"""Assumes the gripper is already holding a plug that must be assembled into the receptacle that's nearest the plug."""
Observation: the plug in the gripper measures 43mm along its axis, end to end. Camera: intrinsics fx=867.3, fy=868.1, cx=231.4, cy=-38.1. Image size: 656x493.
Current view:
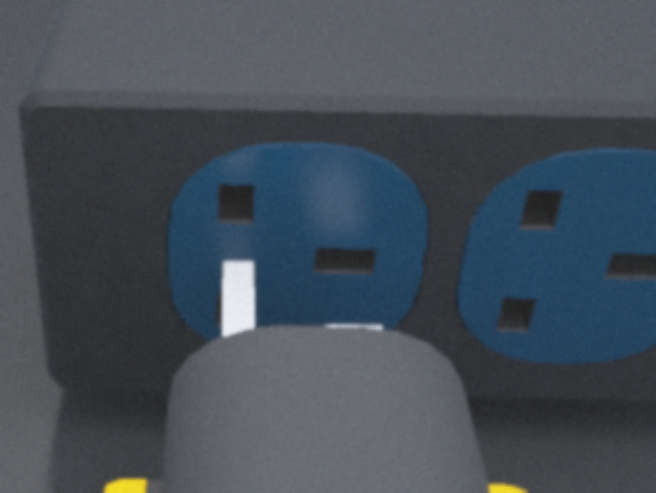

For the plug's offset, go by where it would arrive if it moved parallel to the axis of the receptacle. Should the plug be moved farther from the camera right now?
No
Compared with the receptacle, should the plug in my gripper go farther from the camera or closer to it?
It should go closer to the camera.
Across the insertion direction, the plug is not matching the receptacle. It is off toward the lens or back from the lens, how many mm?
Back from the lens, 4.2 mm.
